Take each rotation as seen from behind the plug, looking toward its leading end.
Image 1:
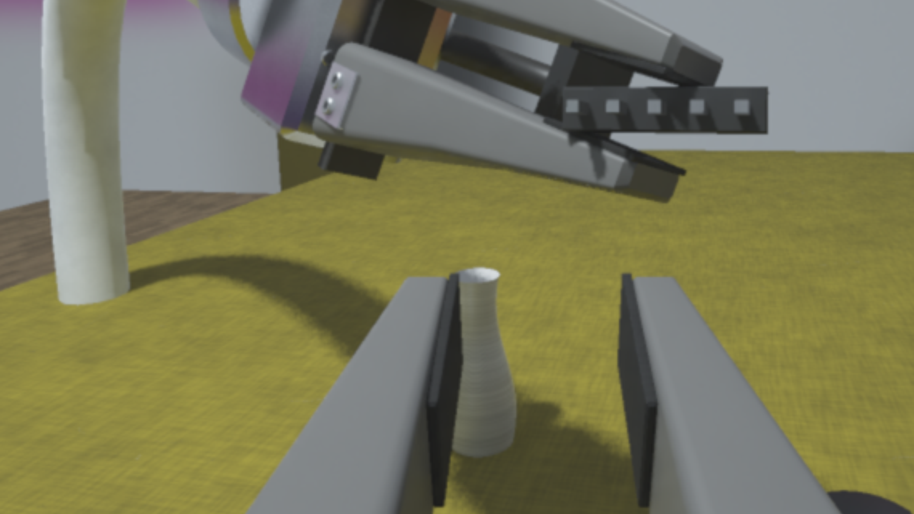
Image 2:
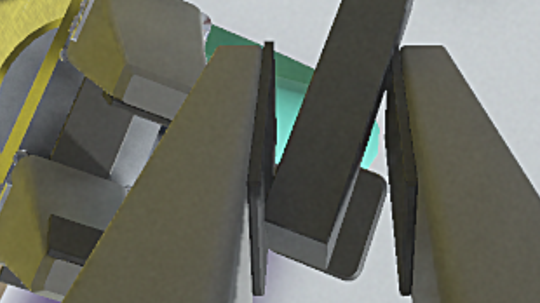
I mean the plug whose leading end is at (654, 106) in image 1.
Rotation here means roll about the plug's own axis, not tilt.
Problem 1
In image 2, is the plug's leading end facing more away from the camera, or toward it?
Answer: Away
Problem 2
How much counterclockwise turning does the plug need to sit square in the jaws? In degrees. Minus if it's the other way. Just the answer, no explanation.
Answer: 20
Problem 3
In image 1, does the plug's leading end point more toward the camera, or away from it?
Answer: Toward
